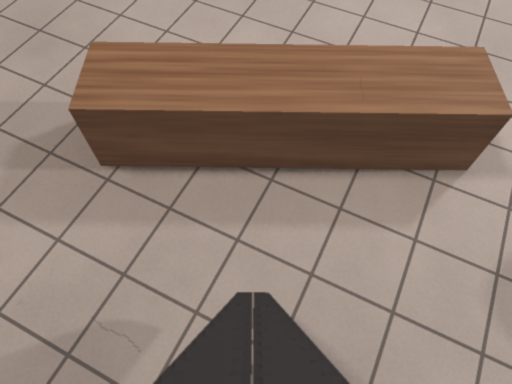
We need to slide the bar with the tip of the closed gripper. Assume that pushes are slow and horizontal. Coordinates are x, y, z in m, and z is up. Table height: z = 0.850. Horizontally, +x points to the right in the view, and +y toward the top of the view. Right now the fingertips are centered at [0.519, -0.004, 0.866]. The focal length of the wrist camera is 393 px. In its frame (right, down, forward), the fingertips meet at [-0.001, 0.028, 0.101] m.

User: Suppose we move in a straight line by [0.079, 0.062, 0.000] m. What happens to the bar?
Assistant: It slides, and turns counterclockwise by about 5° (seen from above).
